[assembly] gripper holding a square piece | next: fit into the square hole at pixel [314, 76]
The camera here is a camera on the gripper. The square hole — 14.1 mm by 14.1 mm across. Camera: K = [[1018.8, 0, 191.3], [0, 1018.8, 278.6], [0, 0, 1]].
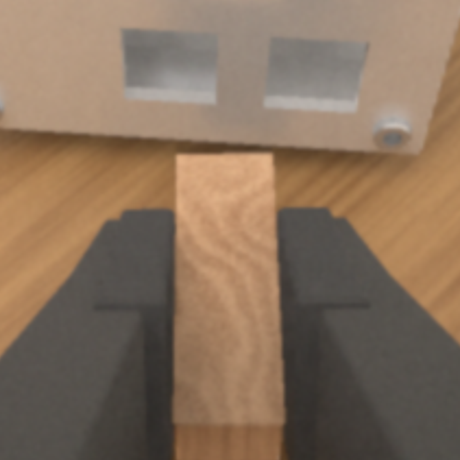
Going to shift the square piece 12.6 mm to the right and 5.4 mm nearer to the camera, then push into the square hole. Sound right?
Not yet. Tilt the square piece's tail end 3.7° to the left and 5.0° nearer to the camera, pivoting on its leading end. Then make that move, and slide it straight in.
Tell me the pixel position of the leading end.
[224, 180]
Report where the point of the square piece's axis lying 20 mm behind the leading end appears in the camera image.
[226, 301]
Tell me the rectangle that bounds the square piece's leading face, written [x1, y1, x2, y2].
[177, 152, 272, 206]
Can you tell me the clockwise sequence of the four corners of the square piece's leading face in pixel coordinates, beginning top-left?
[177, 153], [272, 152], [268, 206], [180, 206]
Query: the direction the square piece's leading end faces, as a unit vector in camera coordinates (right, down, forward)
[0.00, -0.86, 0.50]
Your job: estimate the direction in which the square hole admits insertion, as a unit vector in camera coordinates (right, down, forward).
[0.07, -0.82, 0.57]
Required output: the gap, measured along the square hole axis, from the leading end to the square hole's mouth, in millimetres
16.2
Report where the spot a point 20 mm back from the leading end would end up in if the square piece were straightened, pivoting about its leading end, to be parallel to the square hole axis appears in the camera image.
[216, 294]
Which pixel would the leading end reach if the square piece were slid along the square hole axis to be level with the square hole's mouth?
[230, 100]
